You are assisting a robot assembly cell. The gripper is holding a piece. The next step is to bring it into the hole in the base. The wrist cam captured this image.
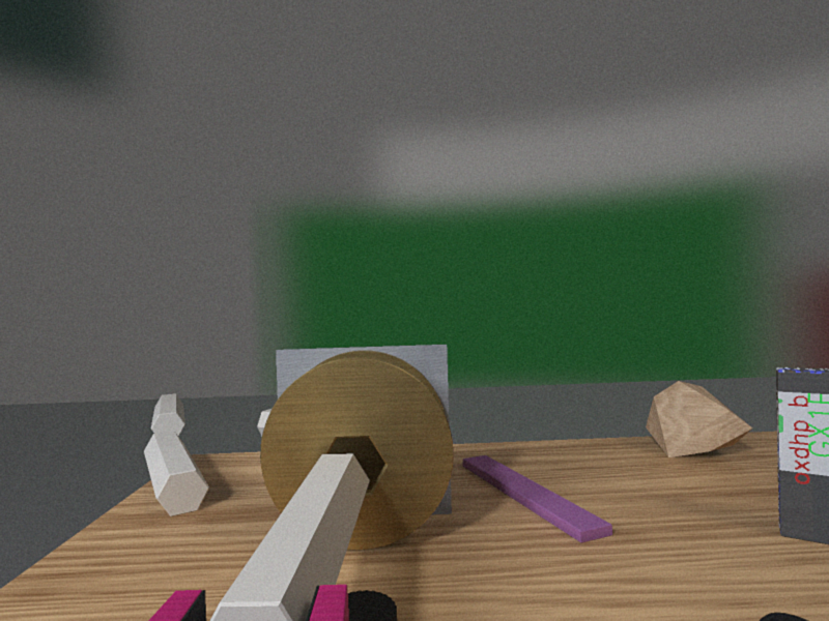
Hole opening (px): (353, 465)
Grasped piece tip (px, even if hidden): (338, 480)
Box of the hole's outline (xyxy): [323, 437, 383, 494]
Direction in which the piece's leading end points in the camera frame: [0.03, -0.02, 1.00]
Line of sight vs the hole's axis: 19 degrees
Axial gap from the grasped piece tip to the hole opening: 9.9 mm
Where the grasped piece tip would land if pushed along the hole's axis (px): (341, 473)
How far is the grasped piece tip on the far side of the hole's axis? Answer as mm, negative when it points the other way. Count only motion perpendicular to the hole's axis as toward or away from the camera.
5.7
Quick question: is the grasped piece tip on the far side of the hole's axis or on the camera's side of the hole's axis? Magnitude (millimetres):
Far side, 5.7 mm
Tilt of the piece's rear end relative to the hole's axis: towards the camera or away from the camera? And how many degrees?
Away, 1 degree
